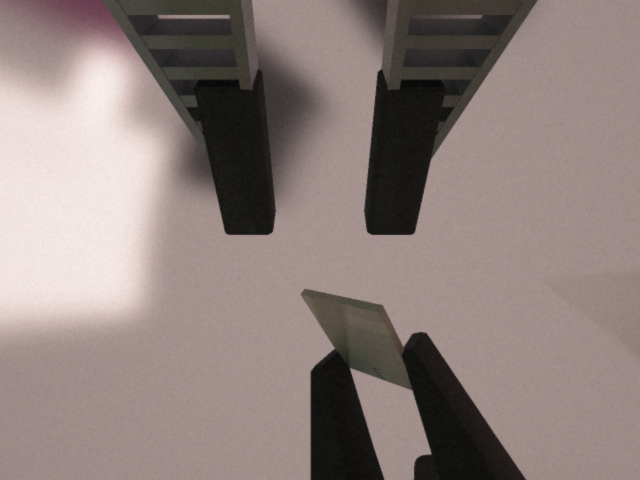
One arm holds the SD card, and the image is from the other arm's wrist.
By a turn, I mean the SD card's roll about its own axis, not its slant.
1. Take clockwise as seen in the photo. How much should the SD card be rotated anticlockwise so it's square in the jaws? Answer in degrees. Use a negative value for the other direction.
27

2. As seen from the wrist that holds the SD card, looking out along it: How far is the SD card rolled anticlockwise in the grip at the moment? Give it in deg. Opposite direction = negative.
27

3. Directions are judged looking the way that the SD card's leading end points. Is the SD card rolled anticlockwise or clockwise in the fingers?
Anticlockwise

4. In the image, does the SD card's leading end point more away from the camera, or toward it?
Toward

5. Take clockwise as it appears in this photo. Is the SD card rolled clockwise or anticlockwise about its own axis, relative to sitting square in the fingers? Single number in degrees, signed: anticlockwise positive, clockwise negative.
-27
